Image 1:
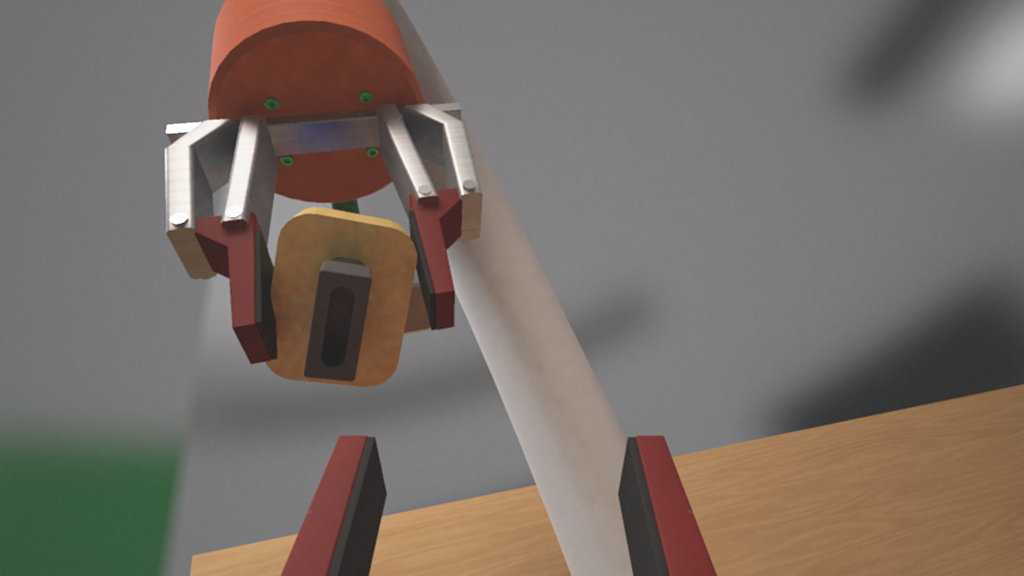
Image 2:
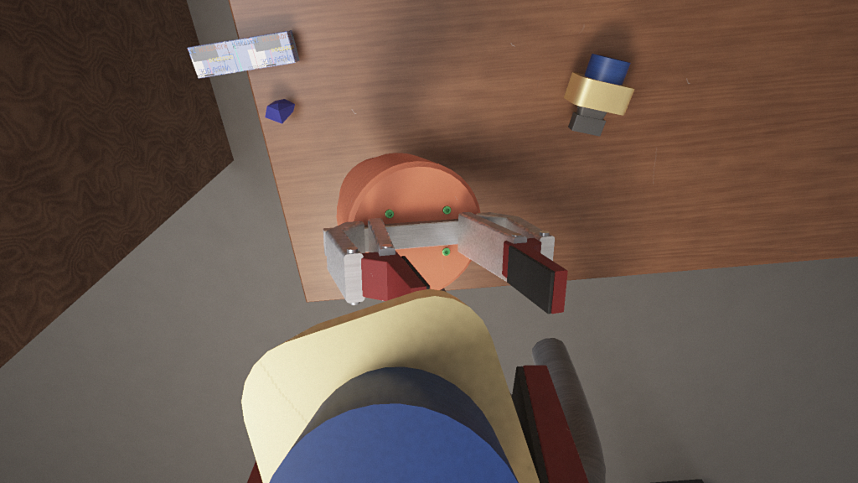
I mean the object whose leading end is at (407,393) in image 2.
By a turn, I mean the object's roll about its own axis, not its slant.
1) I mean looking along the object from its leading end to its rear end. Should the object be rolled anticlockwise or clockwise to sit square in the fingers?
Anticlockwise
